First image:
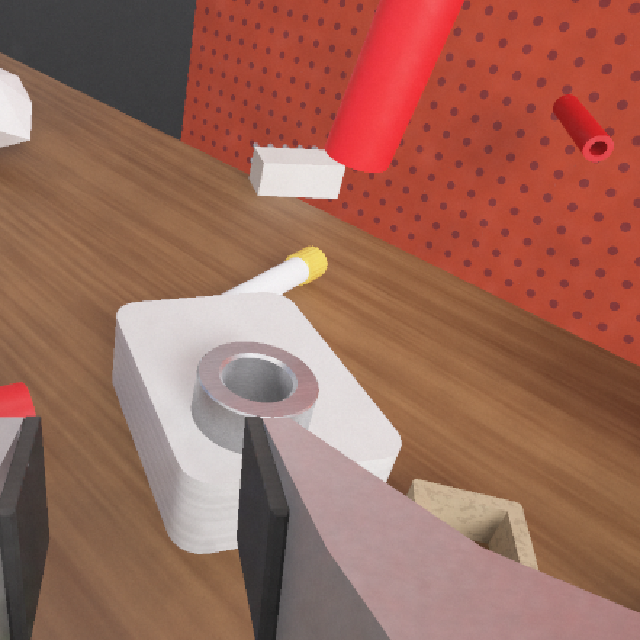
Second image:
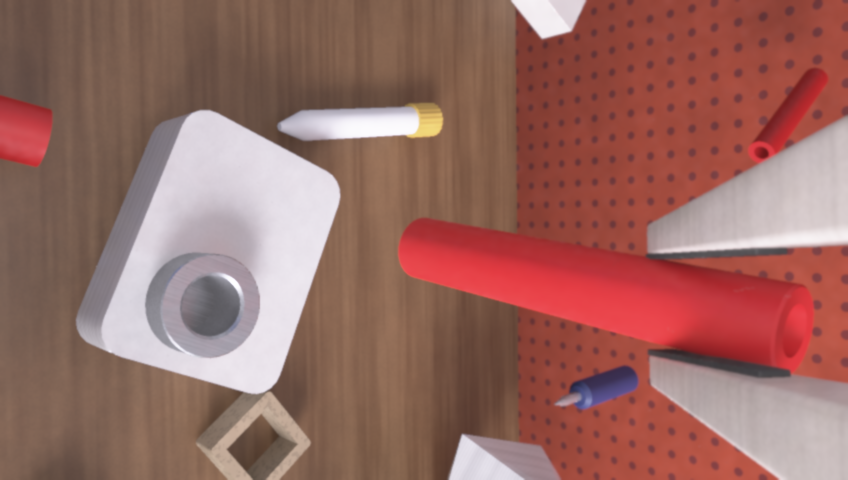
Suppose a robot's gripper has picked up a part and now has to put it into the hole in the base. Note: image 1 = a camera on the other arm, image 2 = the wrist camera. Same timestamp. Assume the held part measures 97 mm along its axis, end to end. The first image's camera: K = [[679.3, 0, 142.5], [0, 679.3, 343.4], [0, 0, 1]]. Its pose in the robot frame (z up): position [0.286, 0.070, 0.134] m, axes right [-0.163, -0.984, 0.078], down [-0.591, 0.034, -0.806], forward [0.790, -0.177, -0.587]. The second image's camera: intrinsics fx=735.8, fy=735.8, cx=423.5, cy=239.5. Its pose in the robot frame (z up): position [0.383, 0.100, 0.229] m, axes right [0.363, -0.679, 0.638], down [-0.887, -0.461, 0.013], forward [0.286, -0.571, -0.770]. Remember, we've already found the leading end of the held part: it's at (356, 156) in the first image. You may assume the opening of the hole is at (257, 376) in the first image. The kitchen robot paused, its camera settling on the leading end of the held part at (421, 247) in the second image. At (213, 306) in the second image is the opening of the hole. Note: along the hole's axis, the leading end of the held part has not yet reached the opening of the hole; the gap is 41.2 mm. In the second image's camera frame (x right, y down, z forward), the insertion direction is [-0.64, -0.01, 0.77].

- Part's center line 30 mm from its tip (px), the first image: (409, 29)
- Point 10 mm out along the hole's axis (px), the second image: (228, 309)
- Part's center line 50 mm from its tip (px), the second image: (573, 281)
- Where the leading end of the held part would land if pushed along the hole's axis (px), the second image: (337, 244)
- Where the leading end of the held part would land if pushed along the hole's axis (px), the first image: (318, 297)
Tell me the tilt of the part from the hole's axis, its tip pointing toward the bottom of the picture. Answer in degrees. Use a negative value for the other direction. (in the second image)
-7
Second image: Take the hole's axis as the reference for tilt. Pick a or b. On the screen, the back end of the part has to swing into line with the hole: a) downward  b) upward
b
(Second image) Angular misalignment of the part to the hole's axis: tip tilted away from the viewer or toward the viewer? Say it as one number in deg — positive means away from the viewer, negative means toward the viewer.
-3
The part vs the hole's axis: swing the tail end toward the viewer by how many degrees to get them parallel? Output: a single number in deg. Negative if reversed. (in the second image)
3
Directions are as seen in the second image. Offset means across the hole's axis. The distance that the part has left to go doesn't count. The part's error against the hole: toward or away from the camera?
Away
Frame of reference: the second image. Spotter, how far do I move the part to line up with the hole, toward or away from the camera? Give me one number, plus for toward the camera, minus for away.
+38 mm
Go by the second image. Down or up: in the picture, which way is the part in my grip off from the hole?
up
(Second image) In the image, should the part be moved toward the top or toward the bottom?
Bottom
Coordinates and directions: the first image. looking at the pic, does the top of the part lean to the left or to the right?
right
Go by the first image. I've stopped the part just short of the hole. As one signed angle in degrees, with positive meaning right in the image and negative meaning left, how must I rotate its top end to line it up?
-7°
